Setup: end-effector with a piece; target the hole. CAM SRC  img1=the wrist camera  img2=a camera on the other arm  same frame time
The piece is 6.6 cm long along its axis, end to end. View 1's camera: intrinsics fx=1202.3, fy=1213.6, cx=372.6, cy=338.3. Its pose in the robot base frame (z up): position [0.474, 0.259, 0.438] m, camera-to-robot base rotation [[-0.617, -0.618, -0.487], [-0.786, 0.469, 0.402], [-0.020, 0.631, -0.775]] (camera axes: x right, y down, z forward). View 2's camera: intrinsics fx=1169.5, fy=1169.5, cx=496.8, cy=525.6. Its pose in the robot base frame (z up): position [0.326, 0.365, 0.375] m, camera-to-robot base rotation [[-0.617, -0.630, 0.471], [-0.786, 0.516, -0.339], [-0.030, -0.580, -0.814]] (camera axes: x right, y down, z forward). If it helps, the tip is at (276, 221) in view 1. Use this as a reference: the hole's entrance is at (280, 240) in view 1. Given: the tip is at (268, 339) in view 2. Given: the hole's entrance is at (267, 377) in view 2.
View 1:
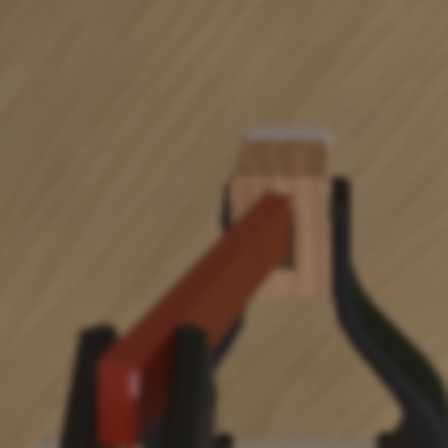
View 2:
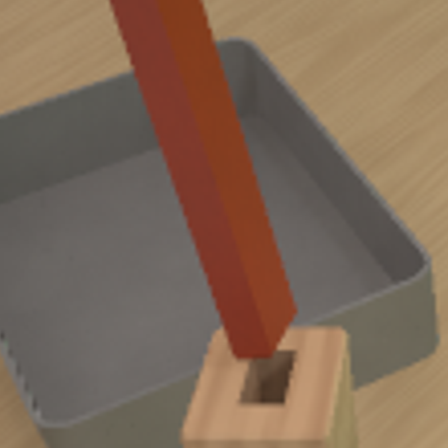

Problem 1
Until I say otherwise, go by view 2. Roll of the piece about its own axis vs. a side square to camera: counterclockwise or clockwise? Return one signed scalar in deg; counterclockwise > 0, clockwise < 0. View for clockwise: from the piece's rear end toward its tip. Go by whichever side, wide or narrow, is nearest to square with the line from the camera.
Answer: -24.8

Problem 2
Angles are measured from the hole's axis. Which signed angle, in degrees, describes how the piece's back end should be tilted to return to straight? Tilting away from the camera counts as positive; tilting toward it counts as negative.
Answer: -7.0°

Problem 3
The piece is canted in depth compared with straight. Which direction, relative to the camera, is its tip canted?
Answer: Toward the camera

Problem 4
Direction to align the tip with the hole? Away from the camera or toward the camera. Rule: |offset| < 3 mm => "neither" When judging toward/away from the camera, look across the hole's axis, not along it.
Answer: toward

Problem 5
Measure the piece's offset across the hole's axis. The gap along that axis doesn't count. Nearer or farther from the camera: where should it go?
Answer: nearer

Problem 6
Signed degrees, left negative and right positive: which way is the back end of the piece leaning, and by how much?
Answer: -8.6°

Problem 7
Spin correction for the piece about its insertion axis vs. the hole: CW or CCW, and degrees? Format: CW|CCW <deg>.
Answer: CCW 7.3
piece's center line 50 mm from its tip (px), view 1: (166, 349)
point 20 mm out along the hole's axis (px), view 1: (271, 296)
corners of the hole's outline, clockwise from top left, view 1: (263, 210), (294, 210), (296, 270), (266, 270)
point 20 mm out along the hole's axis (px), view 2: (238, 188)
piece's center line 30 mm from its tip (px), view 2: (166, 29)
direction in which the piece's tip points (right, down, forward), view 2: [0.17, 0.79, 0.59]
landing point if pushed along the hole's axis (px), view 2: (271, 356)
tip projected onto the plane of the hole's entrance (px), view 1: (277, 216)

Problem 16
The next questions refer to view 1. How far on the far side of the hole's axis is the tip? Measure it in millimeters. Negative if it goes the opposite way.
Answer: -3.6
